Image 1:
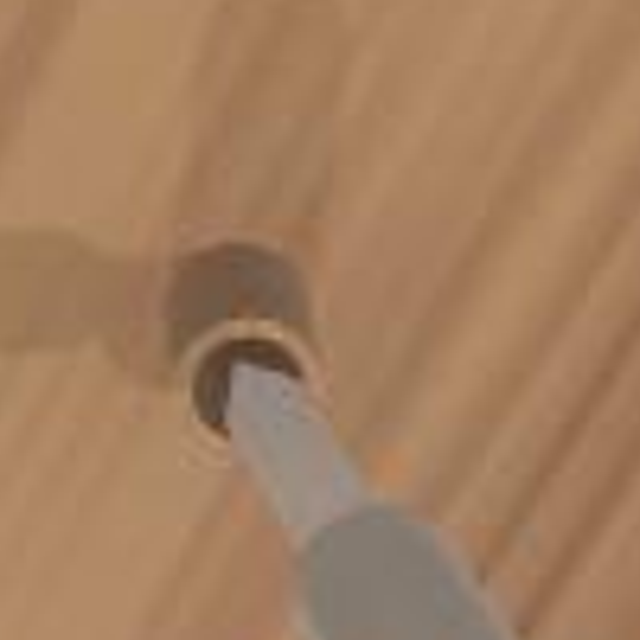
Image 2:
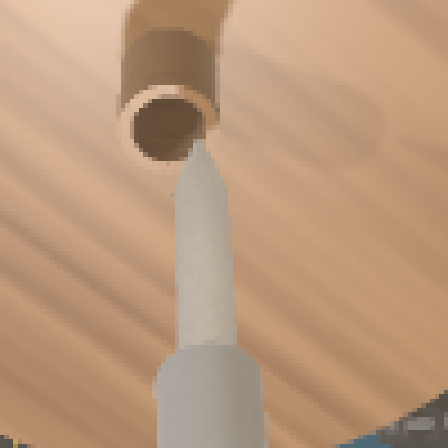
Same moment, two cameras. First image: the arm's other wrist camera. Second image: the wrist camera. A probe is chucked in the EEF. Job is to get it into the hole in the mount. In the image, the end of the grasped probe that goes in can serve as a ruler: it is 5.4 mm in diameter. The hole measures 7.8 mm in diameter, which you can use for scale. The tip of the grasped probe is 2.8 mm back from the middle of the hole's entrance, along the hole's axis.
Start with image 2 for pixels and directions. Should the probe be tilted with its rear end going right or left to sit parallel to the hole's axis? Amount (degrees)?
0°
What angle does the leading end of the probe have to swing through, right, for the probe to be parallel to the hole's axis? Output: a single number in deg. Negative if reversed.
0
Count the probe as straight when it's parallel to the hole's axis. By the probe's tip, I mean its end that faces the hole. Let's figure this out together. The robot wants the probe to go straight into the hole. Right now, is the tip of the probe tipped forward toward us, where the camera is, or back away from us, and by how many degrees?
Forward toward us, 10 degrees.
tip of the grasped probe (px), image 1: [239, 367]
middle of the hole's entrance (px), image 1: [248, 389]
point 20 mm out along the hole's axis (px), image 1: [268, 524]
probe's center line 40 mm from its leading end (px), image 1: [402, 628]
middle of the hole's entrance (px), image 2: [169, 129]
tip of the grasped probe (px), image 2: [198, 141]
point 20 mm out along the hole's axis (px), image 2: [169, 229]
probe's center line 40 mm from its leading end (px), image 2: [211, 433]
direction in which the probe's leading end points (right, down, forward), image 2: [0.02, -0.66, 0.75]
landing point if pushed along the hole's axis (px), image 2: [198, 129]
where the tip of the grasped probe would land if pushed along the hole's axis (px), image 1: [237, 350]
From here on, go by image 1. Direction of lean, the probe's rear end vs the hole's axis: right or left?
right
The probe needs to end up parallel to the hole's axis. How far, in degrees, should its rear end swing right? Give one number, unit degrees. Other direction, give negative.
-10
